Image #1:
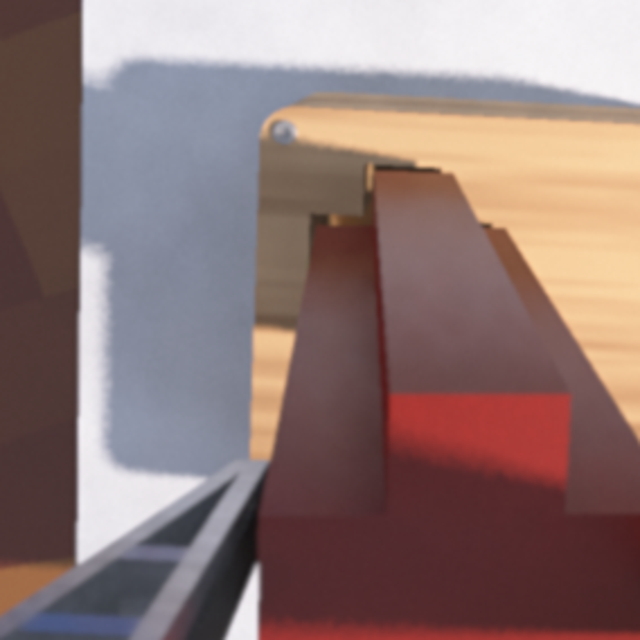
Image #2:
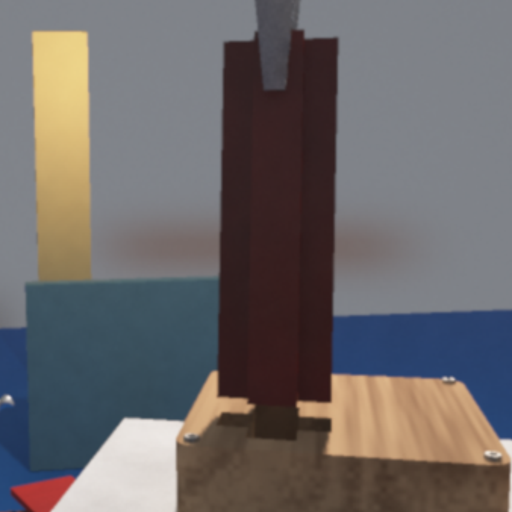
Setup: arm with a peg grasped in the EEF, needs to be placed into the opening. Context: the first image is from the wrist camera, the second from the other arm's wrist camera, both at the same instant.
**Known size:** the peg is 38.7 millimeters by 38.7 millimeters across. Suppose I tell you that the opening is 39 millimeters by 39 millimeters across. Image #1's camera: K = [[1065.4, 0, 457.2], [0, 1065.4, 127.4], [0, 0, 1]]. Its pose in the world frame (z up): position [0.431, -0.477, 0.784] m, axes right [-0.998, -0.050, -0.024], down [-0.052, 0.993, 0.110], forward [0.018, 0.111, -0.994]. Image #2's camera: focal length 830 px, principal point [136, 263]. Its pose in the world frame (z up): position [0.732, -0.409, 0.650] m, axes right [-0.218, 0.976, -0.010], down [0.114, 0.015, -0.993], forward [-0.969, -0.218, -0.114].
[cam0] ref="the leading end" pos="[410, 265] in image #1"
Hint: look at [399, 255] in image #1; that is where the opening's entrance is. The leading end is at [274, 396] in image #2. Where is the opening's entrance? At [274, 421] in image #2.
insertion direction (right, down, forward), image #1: [0.02, -0.11, 0.99]
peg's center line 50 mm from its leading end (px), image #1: [425, 342]
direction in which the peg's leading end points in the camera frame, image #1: [-0.09, -0.12, 0.99]

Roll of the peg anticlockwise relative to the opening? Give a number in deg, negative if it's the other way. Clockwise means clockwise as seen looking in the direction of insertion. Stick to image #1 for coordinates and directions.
1

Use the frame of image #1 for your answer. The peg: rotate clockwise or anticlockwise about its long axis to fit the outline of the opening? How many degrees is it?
clockwise, 1°
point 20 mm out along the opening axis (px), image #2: [274, 365]
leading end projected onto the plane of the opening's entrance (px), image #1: [413, 255]

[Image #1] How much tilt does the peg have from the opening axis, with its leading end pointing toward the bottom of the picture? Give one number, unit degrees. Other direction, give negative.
-1
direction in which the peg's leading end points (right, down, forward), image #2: [-0.02, 1.00, 0.00]
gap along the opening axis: 8 mm
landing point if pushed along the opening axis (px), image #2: [274, 419]
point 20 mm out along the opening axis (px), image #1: [391, 279]
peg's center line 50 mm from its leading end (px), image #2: [277, 254]

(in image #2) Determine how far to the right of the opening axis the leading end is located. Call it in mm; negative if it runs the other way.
0
